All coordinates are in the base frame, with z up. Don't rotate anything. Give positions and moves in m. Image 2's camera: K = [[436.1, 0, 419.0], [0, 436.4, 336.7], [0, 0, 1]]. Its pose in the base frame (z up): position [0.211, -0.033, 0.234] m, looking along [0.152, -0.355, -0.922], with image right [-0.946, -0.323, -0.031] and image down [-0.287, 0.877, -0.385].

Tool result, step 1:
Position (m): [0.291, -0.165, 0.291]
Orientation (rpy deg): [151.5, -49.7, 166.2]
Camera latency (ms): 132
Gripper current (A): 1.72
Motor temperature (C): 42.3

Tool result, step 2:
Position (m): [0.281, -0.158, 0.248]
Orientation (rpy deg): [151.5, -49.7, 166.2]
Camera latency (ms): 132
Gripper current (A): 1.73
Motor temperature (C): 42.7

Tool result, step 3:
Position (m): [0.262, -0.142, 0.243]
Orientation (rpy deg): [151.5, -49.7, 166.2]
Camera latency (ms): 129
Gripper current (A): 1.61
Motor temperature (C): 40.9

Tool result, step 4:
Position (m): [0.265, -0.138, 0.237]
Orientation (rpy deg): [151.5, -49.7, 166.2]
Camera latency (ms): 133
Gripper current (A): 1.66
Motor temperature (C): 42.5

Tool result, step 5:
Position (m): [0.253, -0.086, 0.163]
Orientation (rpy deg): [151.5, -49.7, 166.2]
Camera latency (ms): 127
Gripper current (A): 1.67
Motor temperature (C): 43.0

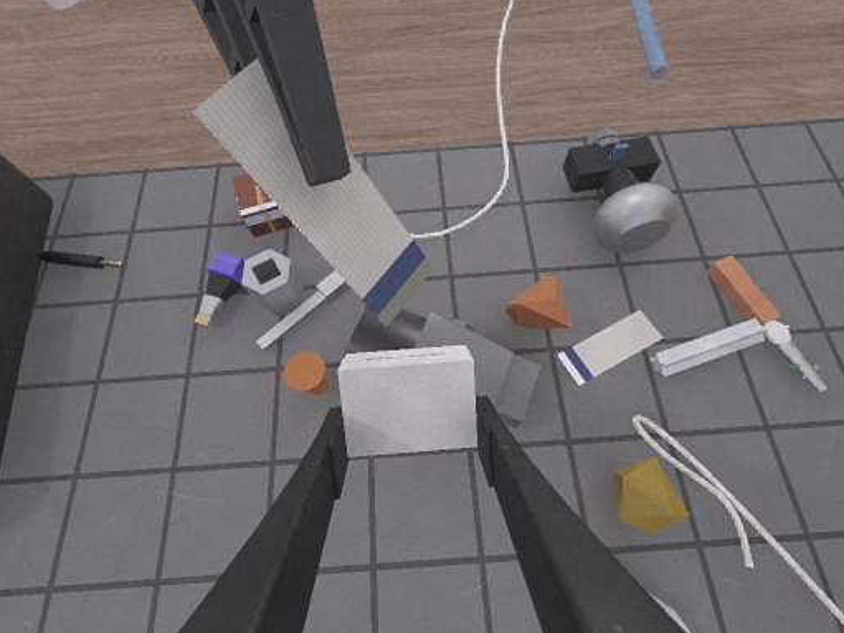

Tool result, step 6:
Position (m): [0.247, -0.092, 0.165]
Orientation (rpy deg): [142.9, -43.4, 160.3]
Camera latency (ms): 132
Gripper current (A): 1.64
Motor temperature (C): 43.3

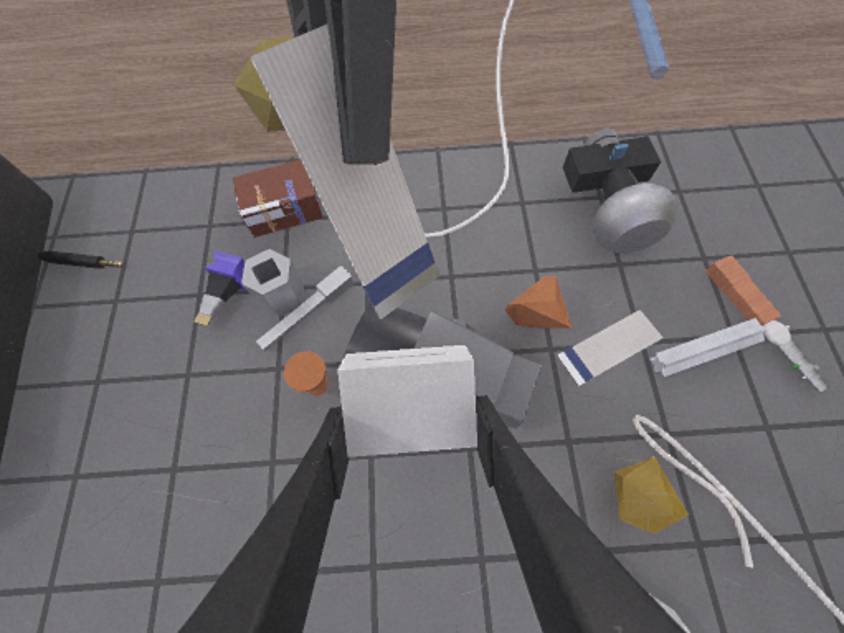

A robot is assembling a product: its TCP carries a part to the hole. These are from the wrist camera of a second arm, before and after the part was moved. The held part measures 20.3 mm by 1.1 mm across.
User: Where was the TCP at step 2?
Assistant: [0.281, -0.158, 0.248]
